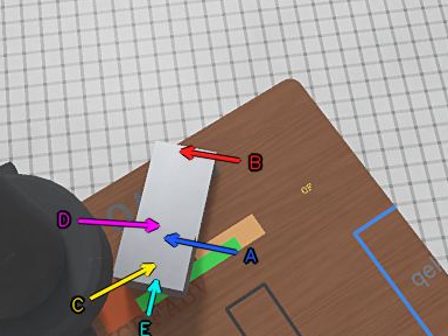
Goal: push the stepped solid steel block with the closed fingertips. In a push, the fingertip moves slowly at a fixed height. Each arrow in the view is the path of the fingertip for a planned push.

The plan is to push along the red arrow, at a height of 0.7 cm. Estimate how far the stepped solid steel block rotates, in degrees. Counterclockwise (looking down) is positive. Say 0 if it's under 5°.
20
